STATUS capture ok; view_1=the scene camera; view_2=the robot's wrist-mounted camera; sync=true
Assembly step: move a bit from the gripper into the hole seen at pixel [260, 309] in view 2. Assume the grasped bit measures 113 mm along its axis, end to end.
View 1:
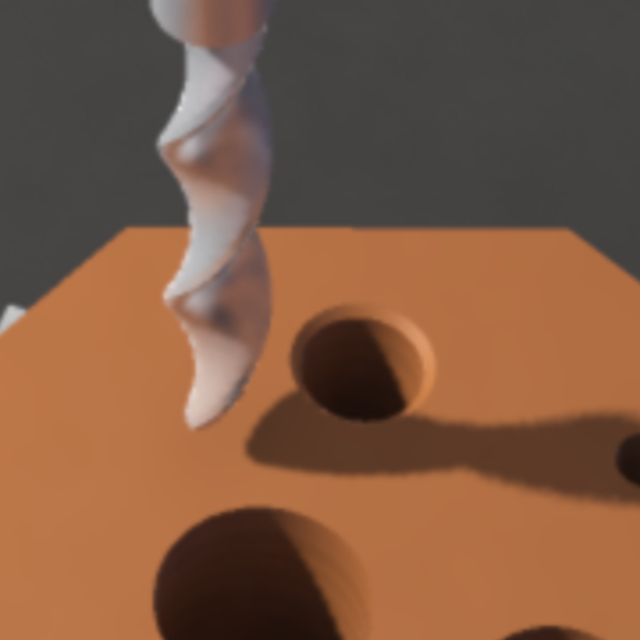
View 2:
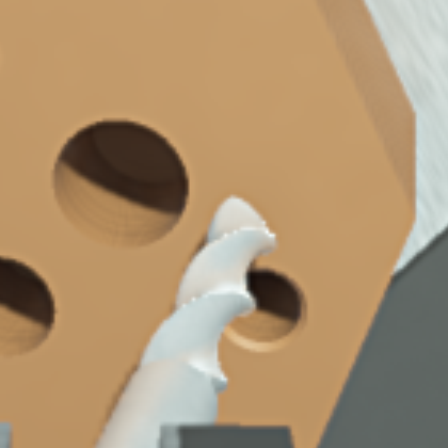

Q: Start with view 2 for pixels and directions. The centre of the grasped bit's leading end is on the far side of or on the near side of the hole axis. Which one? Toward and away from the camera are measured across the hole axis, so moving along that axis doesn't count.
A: near side

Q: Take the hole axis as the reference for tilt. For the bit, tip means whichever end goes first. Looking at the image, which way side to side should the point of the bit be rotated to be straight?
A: Left

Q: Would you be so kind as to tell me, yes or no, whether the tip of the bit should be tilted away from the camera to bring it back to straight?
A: No

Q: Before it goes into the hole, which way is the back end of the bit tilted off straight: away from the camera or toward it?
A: The back end is tilted 5° toward the camera.
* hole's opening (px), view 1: (362, 363)
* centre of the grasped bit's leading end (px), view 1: (219, 389)
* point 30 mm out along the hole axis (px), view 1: (395, 180)
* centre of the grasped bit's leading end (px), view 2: (248, 225)
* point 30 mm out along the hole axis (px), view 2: (239, 408)
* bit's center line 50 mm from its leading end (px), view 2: (191, 356)
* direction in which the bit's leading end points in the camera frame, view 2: [0.17, -0.22, 0.96]
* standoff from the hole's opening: 5.8 mm
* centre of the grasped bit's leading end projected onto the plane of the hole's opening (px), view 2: (252, 210)
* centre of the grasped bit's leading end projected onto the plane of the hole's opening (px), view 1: (215, 422)

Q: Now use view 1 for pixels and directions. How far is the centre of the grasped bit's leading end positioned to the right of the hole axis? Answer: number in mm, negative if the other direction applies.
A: -13.1

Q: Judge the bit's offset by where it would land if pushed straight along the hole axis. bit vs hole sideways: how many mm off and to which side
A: 13.1 mm, left
